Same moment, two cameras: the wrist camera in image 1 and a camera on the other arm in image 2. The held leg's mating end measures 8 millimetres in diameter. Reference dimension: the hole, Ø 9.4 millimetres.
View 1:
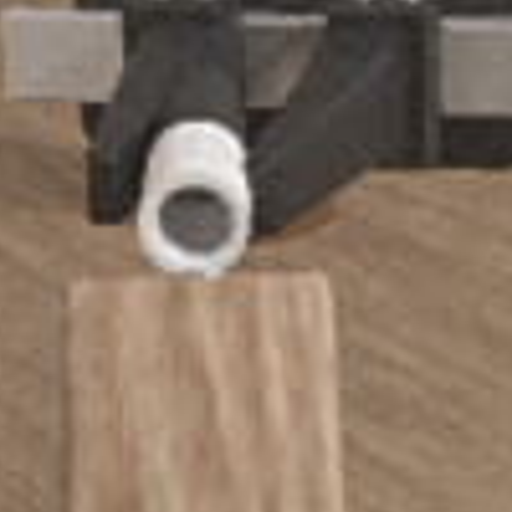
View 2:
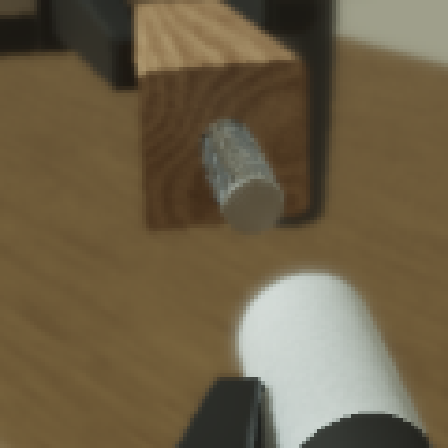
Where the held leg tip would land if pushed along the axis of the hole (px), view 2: (295, 326)
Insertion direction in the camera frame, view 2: [0.24, 0.21, -0.95]
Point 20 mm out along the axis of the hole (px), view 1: (189, 284)
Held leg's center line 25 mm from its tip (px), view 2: (223, 138)

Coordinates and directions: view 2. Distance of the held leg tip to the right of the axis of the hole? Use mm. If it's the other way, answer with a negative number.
-0.7

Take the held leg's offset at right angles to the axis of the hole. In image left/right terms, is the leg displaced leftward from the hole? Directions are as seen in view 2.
Yes
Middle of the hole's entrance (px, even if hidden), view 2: (305, 335)
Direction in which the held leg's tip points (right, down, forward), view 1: [-0.02, -0.20, 0.98]
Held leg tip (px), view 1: (197, 303)
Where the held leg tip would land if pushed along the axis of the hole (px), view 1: (201, 216)

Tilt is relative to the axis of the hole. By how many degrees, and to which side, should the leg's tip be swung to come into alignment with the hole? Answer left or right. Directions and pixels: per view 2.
2 degrees, left

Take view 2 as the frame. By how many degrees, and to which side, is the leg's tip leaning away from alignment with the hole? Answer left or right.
2 degrees, right

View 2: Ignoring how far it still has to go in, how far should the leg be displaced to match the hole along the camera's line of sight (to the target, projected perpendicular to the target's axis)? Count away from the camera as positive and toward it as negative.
+1.3 mm

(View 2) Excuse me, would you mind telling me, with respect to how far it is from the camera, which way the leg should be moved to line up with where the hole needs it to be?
Farther from the camera
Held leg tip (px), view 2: (253, 207)
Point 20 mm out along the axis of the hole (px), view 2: (273, 244)
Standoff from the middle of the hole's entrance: 28.3 mm
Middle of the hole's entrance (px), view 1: (193, 224)
